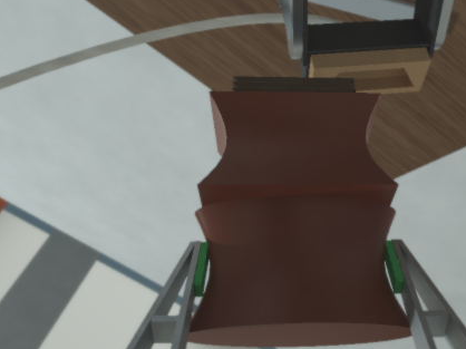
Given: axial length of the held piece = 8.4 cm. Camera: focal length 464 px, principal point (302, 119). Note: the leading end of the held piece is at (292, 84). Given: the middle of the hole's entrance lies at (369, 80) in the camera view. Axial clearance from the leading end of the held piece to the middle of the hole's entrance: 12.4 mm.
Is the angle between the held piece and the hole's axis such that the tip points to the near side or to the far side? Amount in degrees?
Far side, 4°
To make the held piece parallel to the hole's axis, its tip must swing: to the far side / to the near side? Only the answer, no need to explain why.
Near side
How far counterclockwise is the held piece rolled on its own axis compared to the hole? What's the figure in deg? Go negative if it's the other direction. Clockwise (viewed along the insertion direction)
0
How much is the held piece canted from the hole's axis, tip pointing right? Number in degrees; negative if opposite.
5
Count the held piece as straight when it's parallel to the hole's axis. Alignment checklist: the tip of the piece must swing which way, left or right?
left
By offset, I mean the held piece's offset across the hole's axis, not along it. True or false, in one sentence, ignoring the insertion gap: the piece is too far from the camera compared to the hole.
False, it is not too far from the camera.
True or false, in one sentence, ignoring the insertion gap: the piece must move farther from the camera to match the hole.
True, it must move farther from the camera.
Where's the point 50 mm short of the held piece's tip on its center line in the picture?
(296, 209)
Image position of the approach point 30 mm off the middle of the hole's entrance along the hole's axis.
(387, 140)
